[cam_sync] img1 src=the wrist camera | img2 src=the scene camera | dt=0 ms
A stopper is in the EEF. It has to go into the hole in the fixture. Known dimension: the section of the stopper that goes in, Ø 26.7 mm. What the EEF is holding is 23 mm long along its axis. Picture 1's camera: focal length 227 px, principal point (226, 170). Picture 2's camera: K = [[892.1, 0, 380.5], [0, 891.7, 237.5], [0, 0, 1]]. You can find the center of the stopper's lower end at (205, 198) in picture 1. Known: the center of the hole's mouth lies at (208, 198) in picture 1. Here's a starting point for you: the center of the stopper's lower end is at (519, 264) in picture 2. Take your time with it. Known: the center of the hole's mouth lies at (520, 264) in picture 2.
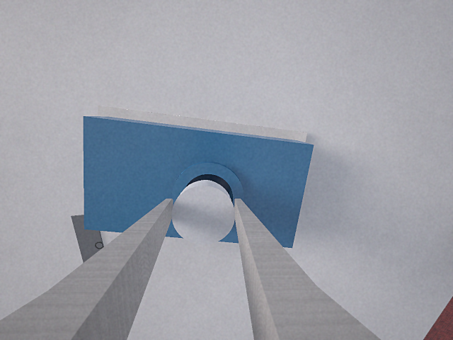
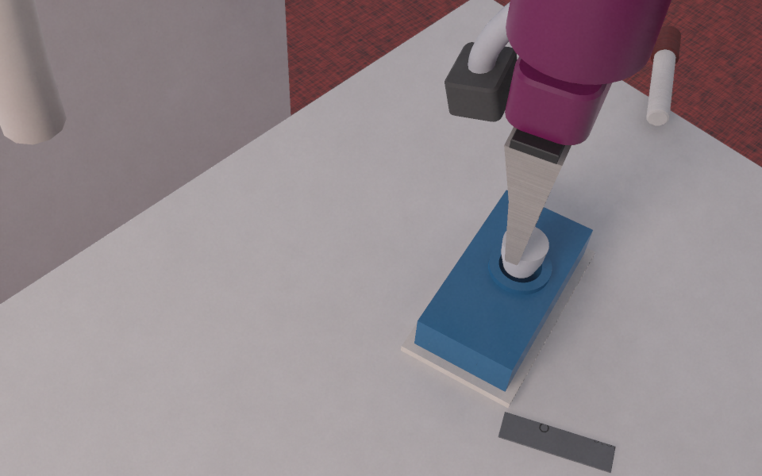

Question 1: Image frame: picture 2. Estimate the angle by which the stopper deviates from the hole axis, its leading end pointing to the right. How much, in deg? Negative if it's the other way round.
0
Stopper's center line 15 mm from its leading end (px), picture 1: (204, 208)
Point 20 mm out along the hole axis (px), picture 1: (206, 212)
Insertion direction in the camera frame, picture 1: [-0.05, -0.22, 0.97]
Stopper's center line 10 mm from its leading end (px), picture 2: (522, 255)
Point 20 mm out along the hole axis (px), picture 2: (526, 245)
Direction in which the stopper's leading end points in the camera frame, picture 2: [-0.04, 0.60, 0.80]
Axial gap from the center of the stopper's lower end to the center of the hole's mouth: 1.4 mm
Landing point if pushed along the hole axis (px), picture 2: (519, 265)
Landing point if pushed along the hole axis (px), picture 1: (205, 197)
